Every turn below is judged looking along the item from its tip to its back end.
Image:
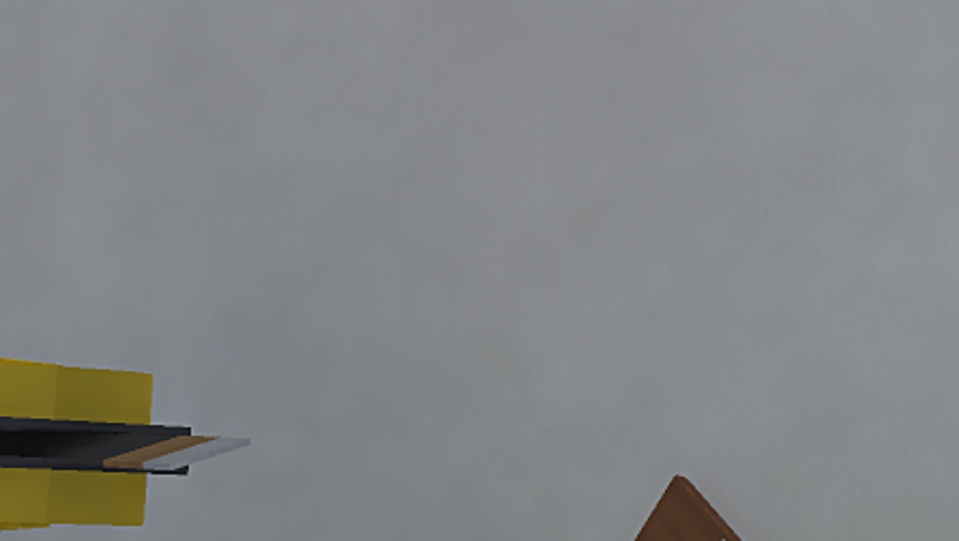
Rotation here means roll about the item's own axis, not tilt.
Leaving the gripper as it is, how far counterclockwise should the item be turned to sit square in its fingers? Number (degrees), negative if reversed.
-17
